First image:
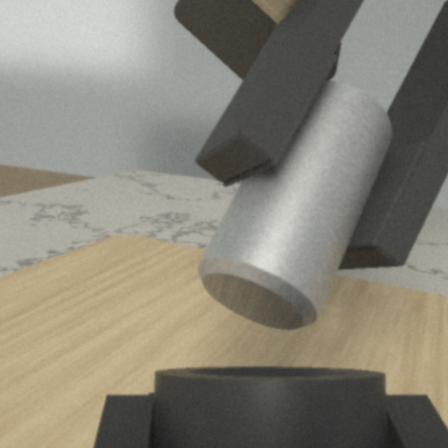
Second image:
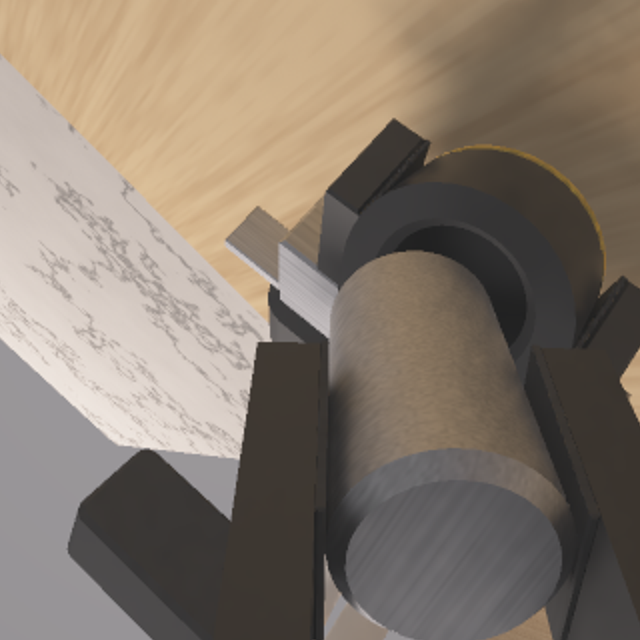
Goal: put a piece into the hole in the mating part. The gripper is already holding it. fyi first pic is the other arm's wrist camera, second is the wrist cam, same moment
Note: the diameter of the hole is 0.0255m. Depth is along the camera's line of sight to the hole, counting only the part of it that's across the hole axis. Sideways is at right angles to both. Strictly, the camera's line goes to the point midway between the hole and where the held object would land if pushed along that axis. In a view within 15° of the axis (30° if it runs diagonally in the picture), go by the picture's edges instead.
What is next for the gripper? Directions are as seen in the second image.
Swing the piece's rear end 24° left and 17° farther from the camera, pivoting on its tip. Shift the piece 2.6 mm right and 1.3 mm farther from the camera. Then guide it straight in.
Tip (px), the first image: [251, 302]
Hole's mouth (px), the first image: [266, 371]
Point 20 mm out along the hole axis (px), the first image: [264, 266]
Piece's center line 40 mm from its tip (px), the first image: [324, 146]
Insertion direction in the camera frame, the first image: [0.00, 0.99, -0.10]
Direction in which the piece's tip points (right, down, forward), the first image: [-0.43, 0.85, -0.31]
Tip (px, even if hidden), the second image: [409, 318]
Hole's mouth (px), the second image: [449, 299]
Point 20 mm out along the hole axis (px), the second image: [399, 356]
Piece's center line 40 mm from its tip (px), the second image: [442, 506]
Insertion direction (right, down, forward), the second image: [0.51, -0.32, 0.80]
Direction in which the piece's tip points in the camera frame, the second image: [0.02, -0.36, 0.93]
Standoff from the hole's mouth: 13.0 mm
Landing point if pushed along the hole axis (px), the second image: [441, 284]
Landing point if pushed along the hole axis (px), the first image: [252, 371]
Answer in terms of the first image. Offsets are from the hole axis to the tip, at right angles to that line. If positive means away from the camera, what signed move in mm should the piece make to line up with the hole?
-1.2 mm
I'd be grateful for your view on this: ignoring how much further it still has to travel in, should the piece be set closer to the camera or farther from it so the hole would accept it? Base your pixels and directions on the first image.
closer
